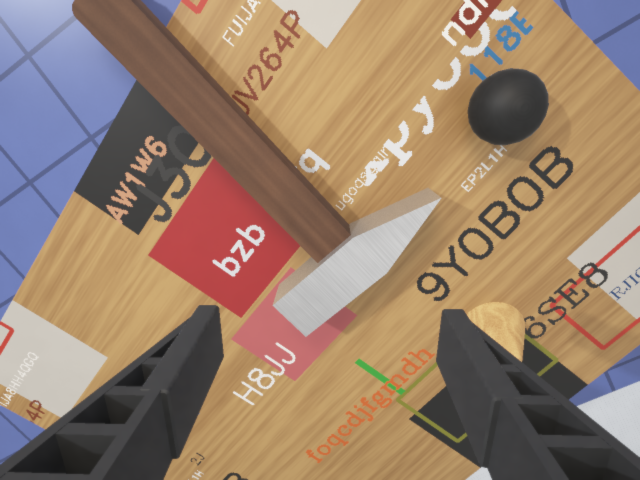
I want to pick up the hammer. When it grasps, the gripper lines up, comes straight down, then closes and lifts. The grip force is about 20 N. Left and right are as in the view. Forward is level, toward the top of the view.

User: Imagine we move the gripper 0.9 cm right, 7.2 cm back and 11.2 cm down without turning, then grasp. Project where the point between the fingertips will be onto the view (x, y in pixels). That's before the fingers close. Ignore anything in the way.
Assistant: (342, 332)

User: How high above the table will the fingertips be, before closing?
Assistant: 1.2 cm

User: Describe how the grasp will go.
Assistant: A finger catches its edge, and pushes it aside.

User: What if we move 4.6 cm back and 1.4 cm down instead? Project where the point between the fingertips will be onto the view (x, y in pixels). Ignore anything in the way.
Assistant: (328, 413)

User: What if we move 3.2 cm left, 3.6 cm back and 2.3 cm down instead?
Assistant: (252, 376)

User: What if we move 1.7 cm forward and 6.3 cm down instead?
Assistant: (330, 229)

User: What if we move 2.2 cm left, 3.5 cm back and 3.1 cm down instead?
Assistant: (279, 362)
